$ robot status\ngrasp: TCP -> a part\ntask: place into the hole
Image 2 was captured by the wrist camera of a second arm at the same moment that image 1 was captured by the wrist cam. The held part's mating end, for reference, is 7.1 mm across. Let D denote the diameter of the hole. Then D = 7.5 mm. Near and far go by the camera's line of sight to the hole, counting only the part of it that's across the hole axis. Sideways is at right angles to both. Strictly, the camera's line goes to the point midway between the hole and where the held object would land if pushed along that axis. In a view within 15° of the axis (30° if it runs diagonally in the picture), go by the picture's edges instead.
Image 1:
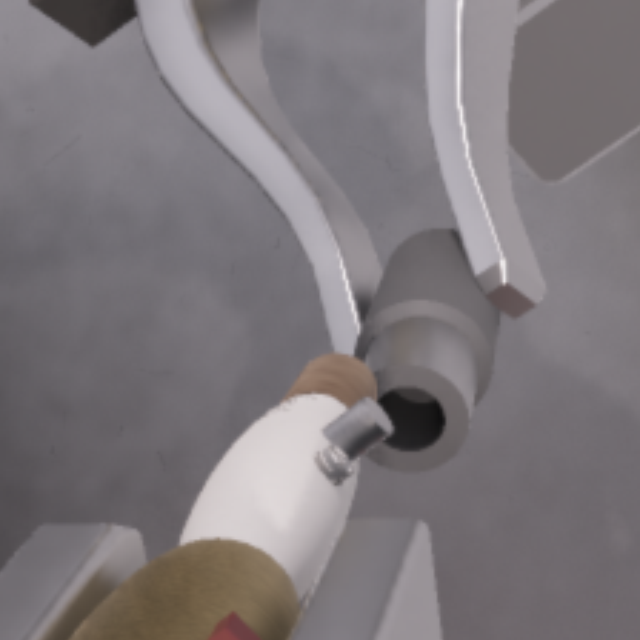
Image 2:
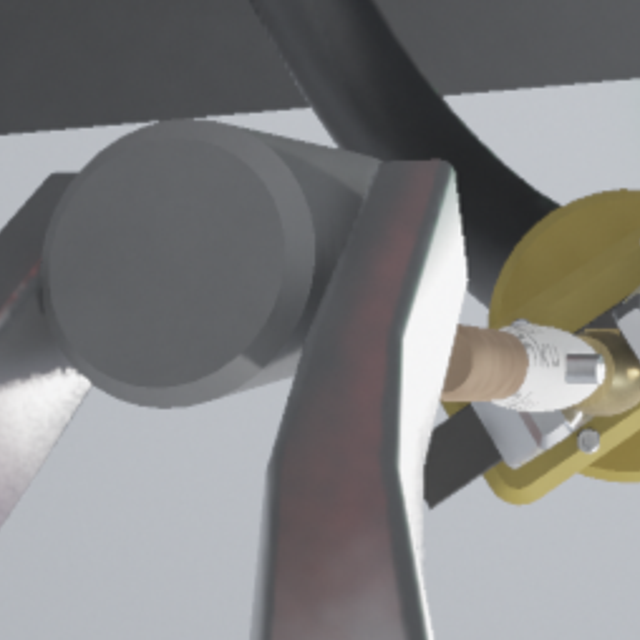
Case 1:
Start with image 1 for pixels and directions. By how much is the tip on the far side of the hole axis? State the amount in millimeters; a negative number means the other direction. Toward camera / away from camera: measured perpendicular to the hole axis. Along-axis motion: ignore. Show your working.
Image 1: tip at [339, 387], hole at [408, 419]
Image 2: tip at [444, 361], hole at [389, 253]
Let g be the gap along the axis, d the offset away from image 1's camera, and s the offset to the right in image 1
s ≈ -7.1 mm
In image 1 it looks -1.3 mm out along the axis: 0.46 g + 0.89 d + 0.05 s = -1.3
In image 2 it looks 5.2 mm out along the axis: 0.29 g - 0.78 d + 0.56 s = 5.2
Solving: g = 12.0 mm, d = -7.3 mm
=> -7.3

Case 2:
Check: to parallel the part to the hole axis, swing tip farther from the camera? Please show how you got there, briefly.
If it were straight, the part would be seen about 27° from end-on
It's seen about 17° from end-on
Its tail end leans 27 - 17 = 10° closer to the camera, so its tip points farther from the camera
=> No
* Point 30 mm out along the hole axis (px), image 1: [365, 582]
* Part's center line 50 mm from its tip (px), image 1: [214, 620]
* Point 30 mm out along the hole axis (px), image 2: [469, 250]
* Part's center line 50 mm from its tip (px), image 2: [584, 371]
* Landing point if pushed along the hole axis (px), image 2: [408, 375]
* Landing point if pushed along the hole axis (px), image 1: [359, 335]

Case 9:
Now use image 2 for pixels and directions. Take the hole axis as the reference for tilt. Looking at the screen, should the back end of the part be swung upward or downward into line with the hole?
upward

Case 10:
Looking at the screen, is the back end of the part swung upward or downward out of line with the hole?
downward
